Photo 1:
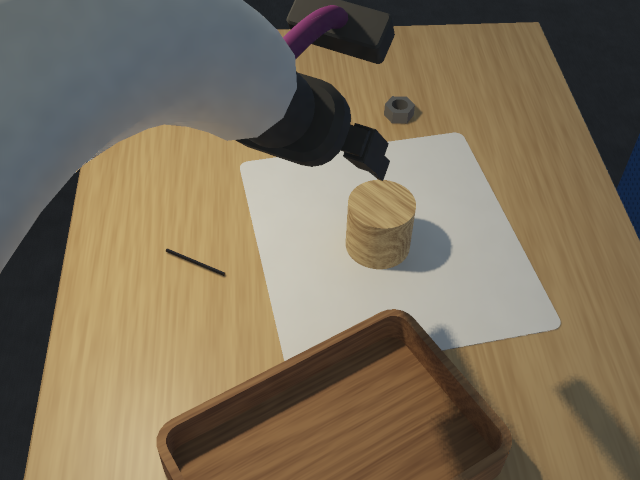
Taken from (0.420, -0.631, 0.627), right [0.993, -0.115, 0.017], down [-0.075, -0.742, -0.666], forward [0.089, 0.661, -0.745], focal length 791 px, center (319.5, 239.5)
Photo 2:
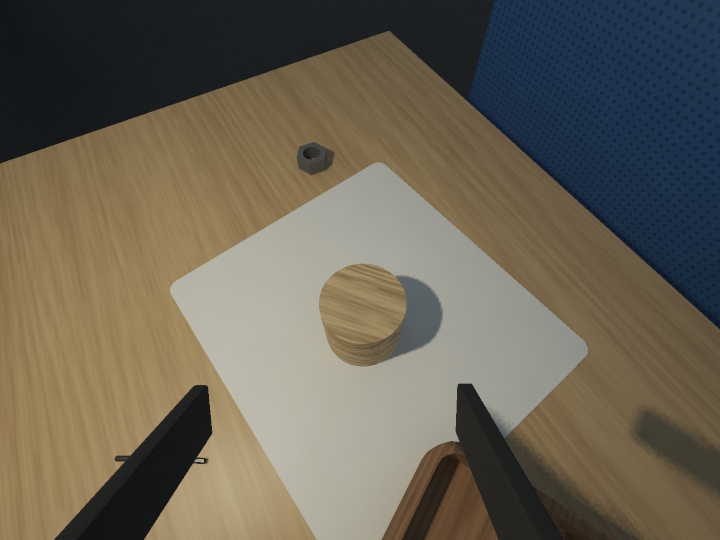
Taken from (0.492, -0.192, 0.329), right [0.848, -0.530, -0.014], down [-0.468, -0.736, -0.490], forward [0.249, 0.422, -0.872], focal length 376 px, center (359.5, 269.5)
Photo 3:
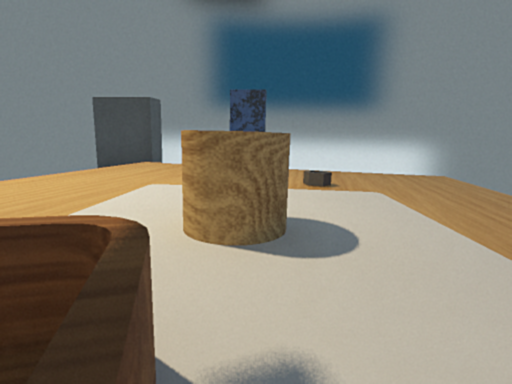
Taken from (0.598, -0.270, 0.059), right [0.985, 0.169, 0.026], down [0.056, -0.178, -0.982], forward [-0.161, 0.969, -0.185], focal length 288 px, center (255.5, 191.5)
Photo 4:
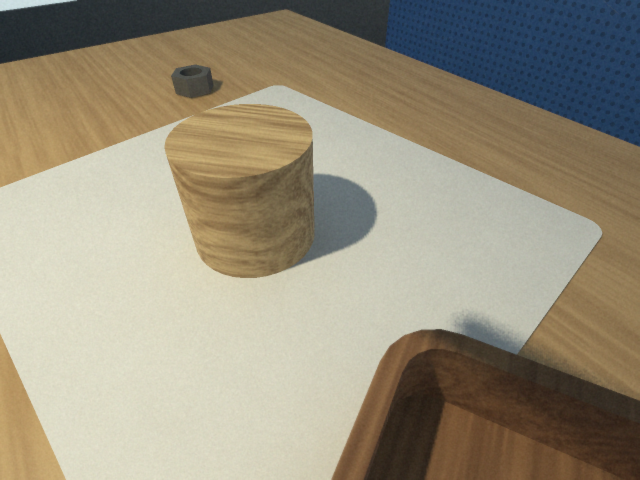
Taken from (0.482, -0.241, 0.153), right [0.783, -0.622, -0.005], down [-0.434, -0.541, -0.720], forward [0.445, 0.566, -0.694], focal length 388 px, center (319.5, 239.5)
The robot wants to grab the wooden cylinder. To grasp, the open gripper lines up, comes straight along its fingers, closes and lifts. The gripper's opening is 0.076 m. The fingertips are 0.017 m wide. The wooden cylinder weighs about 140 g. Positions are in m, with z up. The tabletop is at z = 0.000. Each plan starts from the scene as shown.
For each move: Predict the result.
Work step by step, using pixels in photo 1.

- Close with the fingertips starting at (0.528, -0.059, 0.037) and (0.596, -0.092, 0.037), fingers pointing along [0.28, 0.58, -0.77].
Open fingertips: (350, 202) and (420, 220)
Their height above the table: 0.037 m
Way in: clear.
The fingers overlap it by 0.041 m from their tips.
Width at the pads: 0.067 m
Once gripped, the pads press on it head-on.
Weight: about 140 g
Center of mass: (379, 224)
The pads can hold that.
Answer: It's held firmly, and lifts cleanly.

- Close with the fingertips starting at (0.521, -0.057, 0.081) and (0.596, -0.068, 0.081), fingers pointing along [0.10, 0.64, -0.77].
Open fingertips: (345, 170) and (421, 173)
Their height above the table: 0.081 m
Way in: clear.
Between the pads: nothing. They close 0.017 m short of it.
Answer: The fingers miss it, and close on air.

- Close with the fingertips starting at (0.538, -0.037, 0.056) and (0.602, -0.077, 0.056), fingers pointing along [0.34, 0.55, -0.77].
Open fingertips: (357, 174) and (425, 196)
Their height above the table: 0.056 m
Way in: clear.
The fingers overlap it by 0.016 m from their tips.
They meet a corner or a slope.
That's too steep for friction to hold.
Answer: It slips out of the fingers as they lift.

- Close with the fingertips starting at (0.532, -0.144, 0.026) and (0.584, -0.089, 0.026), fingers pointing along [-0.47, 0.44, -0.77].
Open fingertips: (366, 271) and (407, 226)
Their height above the table: 0.026 m
Way in: a finger hits the wooden cylinder at (413, 215).
Answer: A finger hits the wooden cylinder on the way in.

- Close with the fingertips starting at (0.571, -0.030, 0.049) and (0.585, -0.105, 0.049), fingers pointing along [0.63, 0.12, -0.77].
Open fingertips: (387, 172) and (413, 222)
Their height above the table: 0.049 m
Way in: a finger hits the wooden cylinder at (396, 219).
Answer: A finger hits the wooden cylinder on the way in.

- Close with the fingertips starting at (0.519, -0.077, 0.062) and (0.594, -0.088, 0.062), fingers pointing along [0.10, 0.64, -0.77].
Open fingertips: (344, 198) and (420, 201)
Their height above the table: 0.062 m
Way in: clear.
The fingers overlap it by 0.008 m from their tips.
Width at the pads: 0.067 m
Once gripped, the pads press on it head-on.
Weight: about 140 g
Center of mass: (379, 224)
The pads can hold that.
Answer: It's held firmly, and lifts cleanly.

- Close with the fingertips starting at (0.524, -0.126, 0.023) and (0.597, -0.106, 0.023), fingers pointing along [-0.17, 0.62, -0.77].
Open fingertips: (355, 259) and (423, 239)
Their height above the table: 0.023 m
Way in: clear.
The fingers overlap it by 0.019 m from their tips.
They meet a corner or a slope.
That's too steep for friction to hold.
Answer: It slips out as the fingers close.

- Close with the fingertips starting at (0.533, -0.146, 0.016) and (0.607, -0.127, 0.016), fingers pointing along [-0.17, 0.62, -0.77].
Open fingertips: (366, 279) and (435, 258)
Their height above the table: 0.016 m
Way in: clear.
Between the pads: nothing. They close 0.013 m to the side of it.
Answer: The fingers miss it, and close on air.
